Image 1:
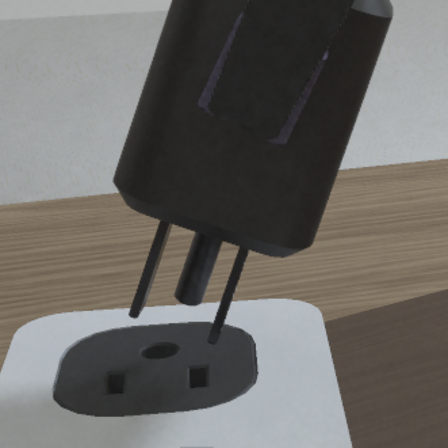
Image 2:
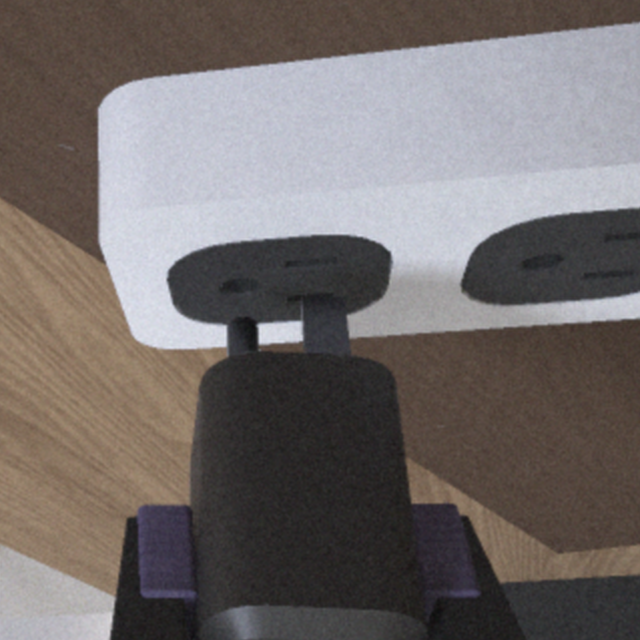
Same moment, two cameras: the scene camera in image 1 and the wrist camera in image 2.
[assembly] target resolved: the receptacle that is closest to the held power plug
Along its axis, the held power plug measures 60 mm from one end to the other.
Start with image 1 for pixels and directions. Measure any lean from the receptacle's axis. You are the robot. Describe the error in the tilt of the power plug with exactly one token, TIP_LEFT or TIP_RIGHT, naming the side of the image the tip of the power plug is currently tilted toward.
TIP_LEFT

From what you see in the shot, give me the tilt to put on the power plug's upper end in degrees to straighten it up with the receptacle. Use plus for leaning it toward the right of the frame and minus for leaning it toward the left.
-20°

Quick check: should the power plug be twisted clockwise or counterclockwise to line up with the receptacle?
counterclockwise

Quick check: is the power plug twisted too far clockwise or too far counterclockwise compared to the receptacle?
clockwise

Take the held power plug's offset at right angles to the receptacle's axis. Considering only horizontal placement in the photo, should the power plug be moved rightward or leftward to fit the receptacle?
It should be moved leftward.

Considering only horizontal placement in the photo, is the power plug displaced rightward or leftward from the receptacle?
It's displaced rightward.
